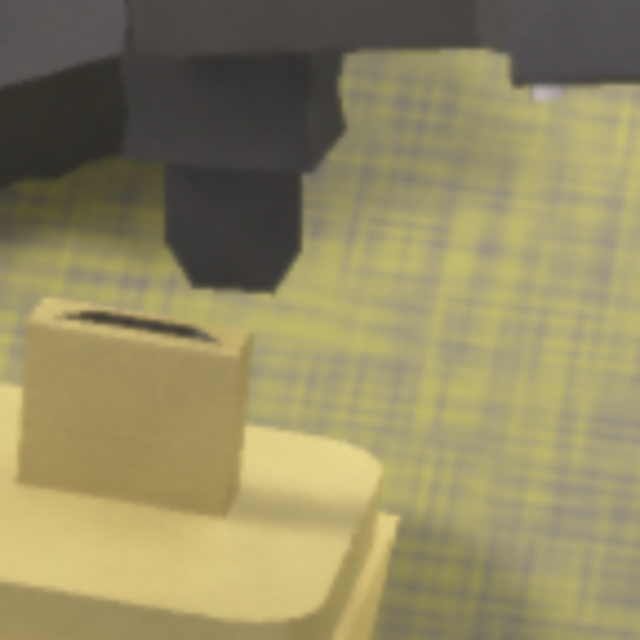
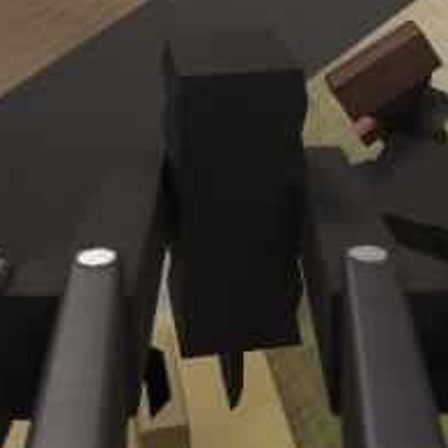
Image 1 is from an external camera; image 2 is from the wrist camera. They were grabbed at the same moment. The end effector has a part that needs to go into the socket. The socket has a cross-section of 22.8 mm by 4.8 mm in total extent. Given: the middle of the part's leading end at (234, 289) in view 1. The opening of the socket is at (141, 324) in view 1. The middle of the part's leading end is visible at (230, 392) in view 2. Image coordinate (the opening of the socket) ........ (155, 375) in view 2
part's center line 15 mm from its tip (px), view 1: (235, 174)
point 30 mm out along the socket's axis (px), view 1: (160, 90)
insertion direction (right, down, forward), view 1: [-0.11, 0.85, 0.51]
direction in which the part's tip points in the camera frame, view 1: [-0.02, 0.88, 0.48]
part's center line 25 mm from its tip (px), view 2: (230, 283)
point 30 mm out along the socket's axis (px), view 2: (149, 256)
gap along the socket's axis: 2 mm
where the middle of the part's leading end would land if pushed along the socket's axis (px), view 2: (230, 398)
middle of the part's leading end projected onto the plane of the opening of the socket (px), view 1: (233, 302)
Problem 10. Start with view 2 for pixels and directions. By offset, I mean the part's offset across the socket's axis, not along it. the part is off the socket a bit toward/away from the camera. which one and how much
toward, 7 mm
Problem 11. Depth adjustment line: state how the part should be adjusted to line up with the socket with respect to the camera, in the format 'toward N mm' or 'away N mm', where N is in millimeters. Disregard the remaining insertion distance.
away 7 mm
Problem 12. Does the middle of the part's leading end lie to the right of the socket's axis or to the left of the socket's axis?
right
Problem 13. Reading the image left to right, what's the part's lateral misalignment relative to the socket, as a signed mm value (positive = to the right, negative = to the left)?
+15 mm
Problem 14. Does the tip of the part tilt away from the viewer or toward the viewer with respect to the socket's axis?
toward
